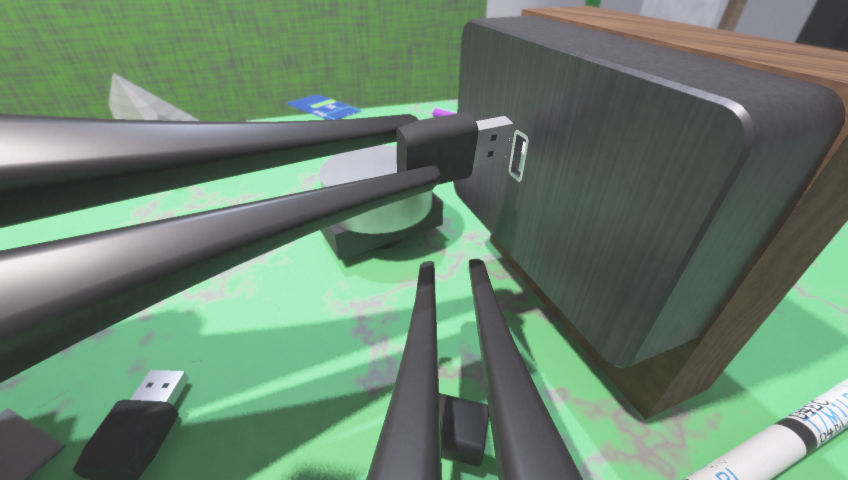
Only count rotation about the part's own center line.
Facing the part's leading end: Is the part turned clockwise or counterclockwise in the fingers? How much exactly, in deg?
Clockwise, 24°
